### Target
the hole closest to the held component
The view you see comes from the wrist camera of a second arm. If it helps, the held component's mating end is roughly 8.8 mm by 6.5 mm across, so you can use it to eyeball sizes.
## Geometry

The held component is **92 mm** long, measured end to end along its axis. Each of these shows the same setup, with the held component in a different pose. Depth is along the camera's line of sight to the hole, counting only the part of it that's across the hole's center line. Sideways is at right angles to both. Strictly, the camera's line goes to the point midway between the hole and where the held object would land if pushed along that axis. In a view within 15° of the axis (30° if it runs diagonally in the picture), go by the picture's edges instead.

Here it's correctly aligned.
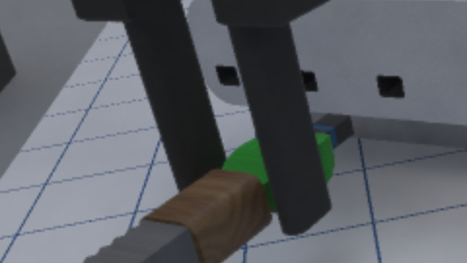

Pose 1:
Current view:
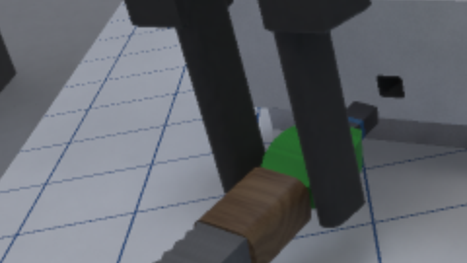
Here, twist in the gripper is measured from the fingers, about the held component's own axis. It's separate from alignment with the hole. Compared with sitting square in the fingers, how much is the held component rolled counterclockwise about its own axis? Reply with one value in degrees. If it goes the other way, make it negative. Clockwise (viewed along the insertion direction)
-12

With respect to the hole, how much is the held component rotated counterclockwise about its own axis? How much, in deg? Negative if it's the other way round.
-12

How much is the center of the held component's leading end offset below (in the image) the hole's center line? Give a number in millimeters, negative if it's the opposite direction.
1.8
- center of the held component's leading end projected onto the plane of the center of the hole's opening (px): (391, 93)

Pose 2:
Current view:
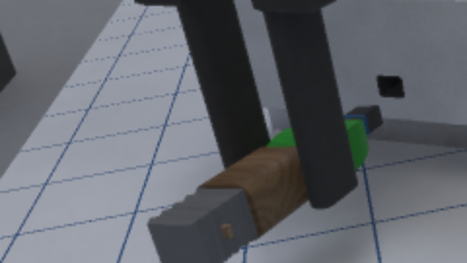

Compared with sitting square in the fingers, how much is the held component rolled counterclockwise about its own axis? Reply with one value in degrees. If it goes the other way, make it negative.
6

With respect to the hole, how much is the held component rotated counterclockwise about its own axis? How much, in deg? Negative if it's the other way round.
5

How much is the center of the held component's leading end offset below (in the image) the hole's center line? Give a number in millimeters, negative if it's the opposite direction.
3.3
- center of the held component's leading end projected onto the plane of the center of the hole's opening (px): (389, 100)

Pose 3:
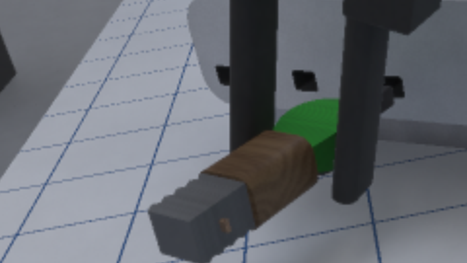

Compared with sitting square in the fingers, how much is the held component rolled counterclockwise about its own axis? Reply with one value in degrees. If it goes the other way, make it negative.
14

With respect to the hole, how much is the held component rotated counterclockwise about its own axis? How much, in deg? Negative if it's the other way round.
-3
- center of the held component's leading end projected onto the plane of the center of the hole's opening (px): (394, 85)

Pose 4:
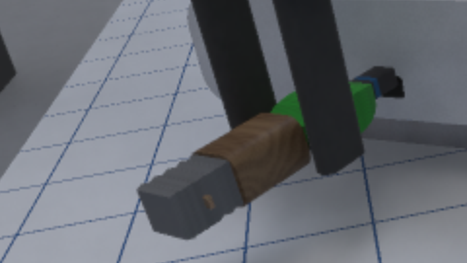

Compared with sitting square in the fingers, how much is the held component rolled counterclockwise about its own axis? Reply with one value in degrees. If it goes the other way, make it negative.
3

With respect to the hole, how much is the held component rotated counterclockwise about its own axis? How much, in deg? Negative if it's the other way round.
3

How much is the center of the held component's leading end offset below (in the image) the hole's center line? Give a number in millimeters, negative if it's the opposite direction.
-3.7
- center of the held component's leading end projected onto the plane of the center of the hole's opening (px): (388, 74)

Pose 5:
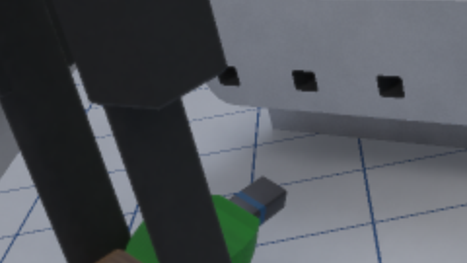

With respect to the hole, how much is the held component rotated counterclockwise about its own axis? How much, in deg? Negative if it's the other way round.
-25

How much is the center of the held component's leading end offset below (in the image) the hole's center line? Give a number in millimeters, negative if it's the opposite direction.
3.9
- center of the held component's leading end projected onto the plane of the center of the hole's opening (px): (397, 96)

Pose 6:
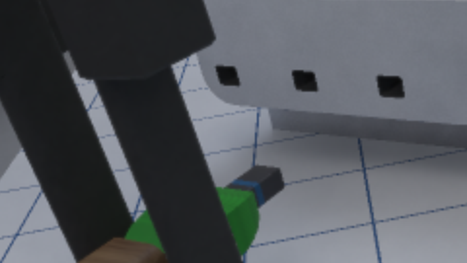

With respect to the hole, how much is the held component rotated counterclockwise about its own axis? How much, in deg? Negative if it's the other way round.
0

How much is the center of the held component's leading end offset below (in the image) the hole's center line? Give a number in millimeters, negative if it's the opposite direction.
0.1
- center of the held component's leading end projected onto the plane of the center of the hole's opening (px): (389, 87)

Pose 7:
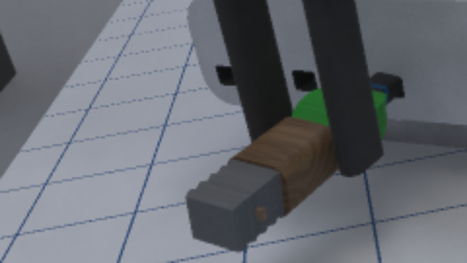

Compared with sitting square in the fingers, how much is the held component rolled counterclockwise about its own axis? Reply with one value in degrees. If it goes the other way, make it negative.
-10

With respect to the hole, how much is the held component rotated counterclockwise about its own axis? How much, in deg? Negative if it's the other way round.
-10

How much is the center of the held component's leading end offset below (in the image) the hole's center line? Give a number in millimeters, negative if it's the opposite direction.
-1.4
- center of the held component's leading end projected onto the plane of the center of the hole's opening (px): (389, 82)
